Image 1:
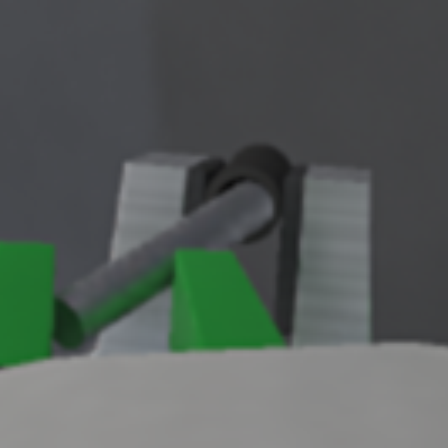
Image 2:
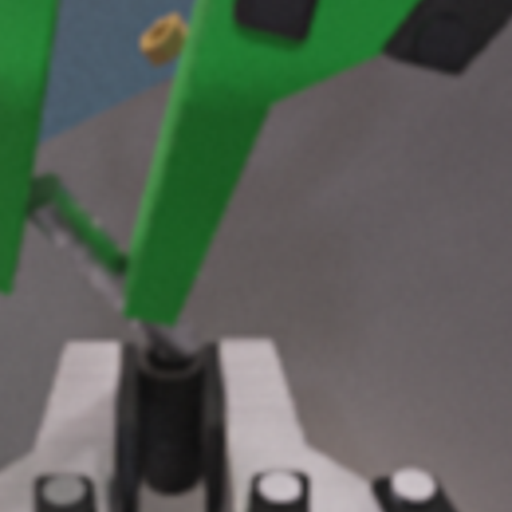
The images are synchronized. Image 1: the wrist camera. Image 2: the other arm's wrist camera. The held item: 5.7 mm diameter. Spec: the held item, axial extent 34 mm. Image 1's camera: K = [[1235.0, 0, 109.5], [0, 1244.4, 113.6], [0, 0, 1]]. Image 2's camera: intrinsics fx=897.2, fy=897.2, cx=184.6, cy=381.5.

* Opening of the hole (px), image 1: [242, 205]
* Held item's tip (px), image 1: [253, 204]
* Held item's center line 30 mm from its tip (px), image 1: [88, 307]
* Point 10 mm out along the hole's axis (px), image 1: [233, 219]
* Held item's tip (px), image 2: [180, 345]
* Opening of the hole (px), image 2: [170, 357]
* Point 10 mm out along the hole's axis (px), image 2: [169, 298]
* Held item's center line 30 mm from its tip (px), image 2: [59, 214]
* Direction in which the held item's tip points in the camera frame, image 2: [0.46, 0.47, 0.75]
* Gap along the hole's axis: 0.2 cm
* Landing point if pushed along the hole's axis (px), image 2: [180, 354]
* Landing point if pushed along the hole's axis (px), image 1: [254, 201]

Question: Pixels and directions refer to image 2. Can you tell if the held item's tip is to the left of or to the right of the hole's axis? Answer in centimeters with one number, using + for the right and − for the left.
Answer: +0.1

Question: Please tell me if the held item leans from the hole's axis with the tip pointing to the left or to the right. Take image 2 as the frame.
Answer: Right

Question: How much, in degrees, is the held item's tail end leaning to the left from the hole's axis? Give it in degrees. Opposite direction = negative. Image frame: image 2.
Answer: +28

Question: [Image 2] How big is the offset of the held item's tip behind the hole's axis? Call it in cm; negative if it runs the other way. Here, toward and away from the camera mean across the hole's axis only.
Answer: +0.1

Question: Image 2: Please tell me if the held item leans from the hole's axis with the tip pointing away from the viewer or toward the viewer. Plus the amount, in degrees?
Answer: Away, 17°

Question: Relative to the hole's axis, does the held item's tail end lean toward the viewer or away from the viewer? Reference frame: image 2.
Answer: Toward

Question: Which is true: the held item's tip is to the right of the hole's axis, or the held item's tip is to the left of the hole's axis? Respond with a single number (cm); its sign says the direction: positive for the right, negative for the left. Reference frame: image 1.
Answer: +0.1

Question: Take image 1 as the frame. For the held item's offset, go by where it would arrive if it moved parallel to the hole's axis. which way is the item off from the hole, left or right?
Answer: right
